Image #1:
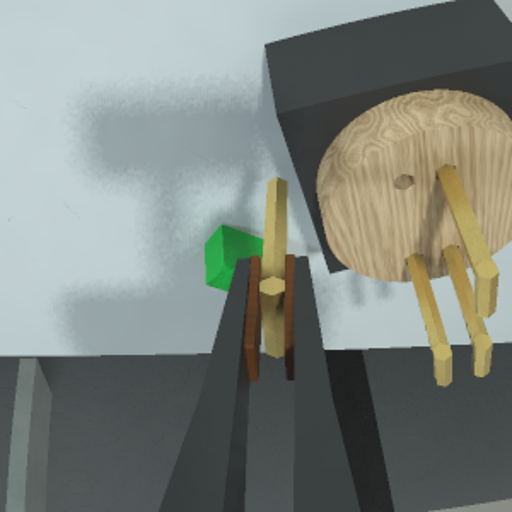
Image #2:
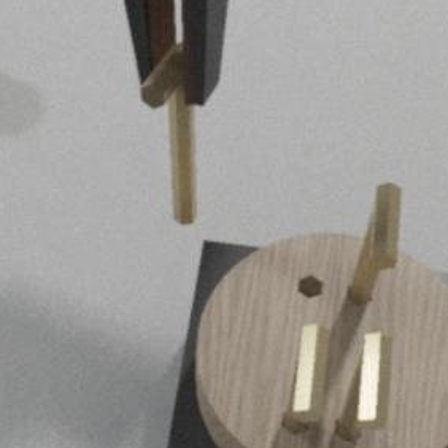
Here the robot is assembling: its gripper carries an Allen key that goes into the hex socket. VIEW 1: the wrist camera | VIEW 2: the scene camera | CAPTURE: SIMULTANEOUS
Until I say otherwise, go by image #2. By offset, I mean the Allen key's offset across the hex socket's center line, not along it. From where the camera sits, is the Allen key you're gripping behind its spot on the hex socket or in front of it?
Behind
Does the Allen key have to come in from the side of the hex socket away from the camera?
Yes
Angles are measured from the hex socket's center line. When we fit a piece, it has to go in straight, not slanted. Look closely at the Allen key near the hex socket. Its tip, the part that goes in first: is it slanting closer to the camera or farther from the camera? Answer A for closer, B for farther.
A
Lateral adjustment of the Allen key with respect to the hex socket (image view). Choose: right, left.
Right
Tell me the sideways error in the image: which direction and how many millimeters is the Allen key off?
Left, 40.9 mm
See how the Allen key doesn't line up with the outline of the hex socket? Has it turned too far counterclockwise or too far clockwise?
clockwise
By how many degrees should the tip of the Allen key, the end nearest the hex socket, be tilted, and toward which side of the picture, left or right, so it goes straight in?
3° to the left
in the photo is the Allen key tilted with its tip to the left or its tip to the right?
right
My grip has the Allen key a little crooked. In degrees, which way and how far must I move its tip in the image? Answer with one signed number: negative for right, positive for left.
3°
